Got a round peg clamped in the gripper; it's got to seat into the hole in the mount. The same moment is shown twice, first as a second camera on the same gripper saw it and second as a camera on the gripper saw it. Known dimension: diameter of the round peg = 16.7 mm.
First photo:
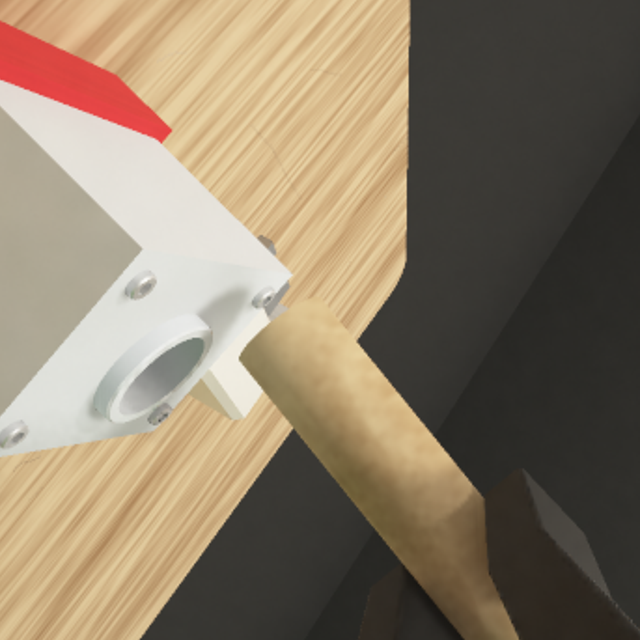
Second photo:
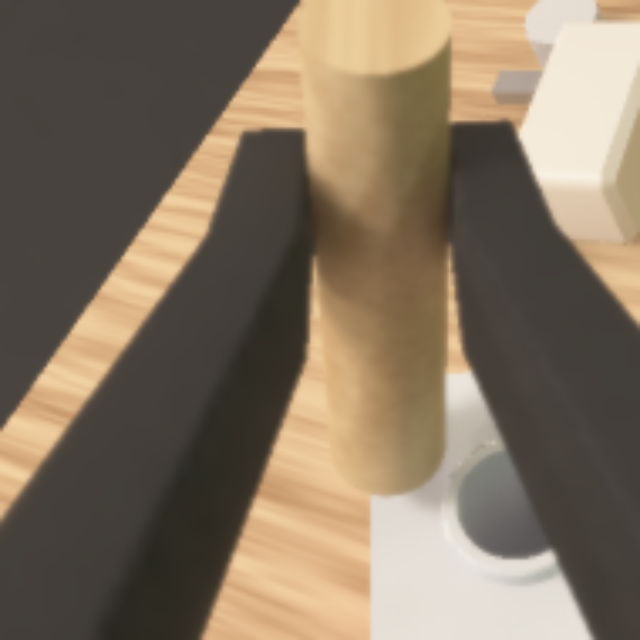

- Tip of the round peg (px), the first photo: (280, 329)
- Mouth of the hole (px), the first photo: (162, 376)
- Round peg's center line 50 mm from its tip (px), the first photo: (473, 568)
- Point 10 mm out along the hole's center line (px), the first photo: (206, 420)
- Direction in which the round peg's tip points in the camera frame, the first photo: [-0.63, -0.77, 0.03]
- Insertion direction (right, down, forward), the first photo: [-0.71, -0.70, 0.06]
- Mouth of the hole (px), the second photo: (516, 502)
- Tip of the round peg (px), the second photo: (387, 443)
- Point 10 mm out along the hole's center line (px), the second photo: (511, 463)
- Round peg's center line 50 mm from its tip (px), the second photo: (380, 205)
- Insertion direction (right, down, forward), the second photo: [0.11, 0.76, 0.64]
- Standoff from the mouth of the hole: 7.3 mm
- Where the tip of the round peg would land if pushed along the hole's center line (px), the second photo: (394, 471)
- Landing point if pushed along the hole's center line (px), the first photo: (249, 298)
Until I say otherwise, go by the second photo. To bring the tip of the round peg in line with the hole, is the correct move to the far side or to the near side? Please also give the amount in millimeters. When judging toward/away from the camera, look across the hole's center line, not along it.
Near side, 8.8 mm
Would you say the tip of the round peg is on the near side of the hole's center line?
No
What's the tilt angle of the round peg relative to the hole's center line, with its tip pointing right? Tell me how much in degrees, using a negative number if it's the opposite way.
-7
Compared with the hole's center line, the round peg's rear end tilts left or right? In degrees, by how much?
Right, 7 degrees
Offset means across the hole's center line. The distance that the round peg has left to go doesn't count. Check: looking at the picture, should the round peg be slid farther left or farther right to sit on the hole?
Farther right
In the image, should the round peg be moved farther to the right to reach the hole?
Yes
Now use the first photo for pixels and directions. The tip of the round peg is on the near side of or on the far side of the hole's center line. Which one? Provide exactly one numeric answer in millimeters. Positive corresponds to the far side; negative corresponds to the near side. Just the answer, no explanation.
1.0
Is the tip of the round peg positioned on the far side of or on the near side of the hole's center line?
Far side
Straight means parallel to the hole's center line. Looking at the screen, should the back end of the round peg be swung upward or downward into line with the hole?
upward
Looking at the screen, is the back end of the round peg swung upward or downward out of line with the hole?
downward
